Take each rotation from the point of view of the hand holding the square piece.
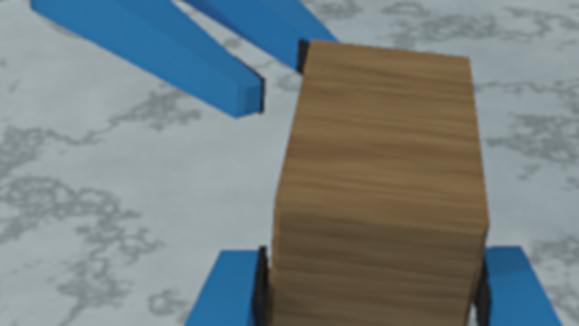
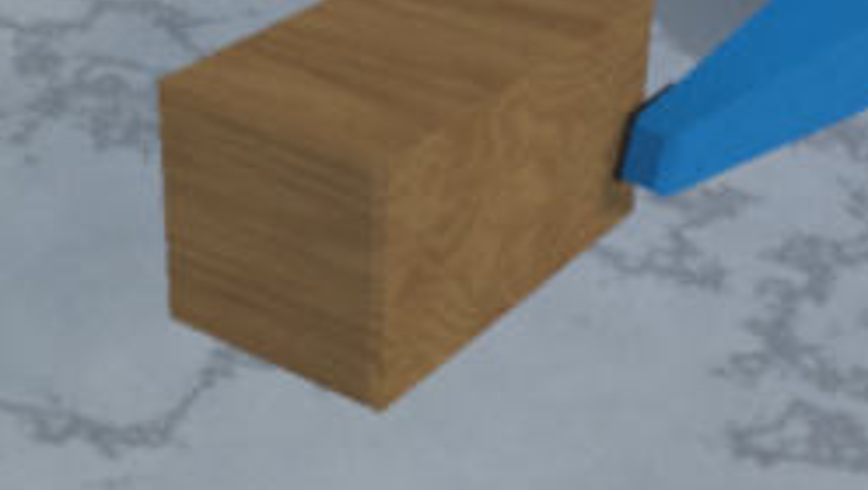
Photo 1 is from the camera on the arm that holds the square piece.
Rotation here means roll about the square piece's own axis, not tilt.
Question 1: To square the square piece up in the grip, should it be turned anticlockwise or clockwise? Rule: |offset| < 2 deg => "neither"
anticlockwise
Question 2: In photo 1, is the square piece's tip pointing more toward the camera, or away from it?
away
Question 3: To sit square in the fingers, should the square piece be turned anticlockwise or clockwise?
anticlockwise
